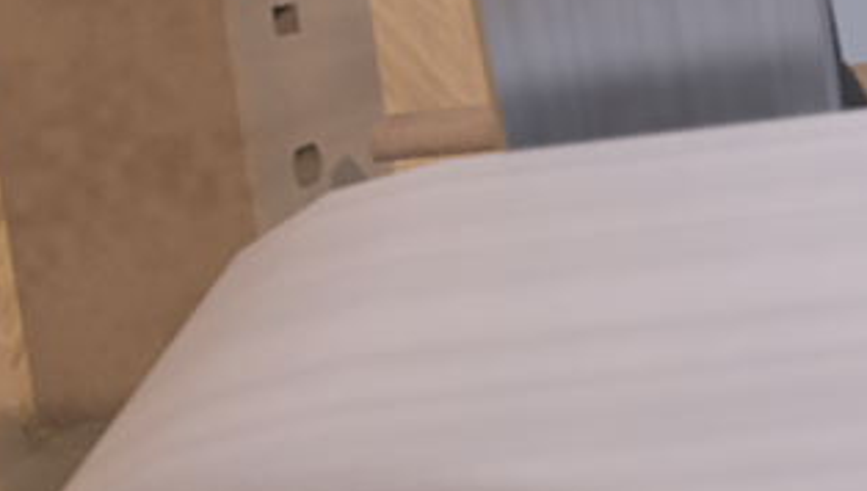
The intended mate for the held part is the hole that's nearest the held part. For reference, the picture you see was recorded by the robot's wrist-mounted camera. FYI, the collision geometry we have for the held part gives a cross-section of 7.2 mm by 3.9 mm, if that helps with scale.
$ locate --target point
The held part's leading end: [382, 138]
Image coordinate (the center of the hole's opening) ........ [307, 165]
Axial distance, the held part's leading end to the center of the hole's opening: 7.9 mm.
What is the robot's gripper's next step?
Swing the held part's back end 8.0 deg farther from the camera, pivoting on its tip. Twist it 14.5 deg clockwise, as seen from its back end. Shift the held part 2 mm down in the image and 2 mm closer to the camera. Then guide it straight in.
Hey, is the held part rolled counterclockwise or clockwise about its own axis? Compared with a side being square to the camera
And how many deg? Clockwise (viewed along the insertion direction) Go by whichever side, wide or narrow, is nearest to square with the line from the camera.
Counterclockwise, 21.2 deg
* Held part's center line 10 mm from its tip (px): [467, 129]
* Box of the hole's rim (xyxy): [293, 143, 321, 188]
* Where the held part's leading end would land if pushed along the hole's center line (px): [312, 146]
